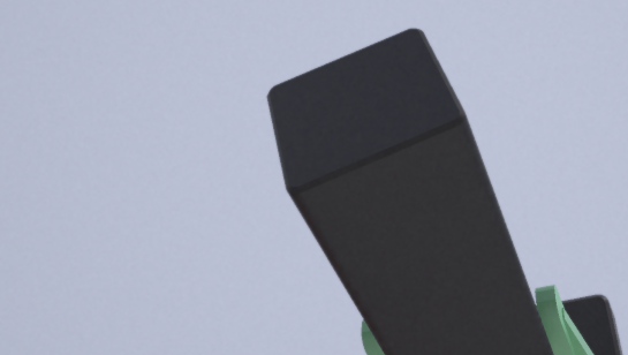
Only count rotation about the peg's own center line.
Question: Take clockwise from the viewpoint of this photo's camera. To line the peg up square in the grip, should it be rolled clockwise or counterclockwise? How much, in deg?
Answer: clockwise, 17°

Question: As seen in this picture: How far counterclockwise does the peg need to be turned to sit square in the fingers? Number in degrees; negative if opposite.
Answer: -17

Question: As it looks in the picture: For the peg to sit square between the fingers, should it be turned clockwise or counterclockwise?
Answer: clockwise
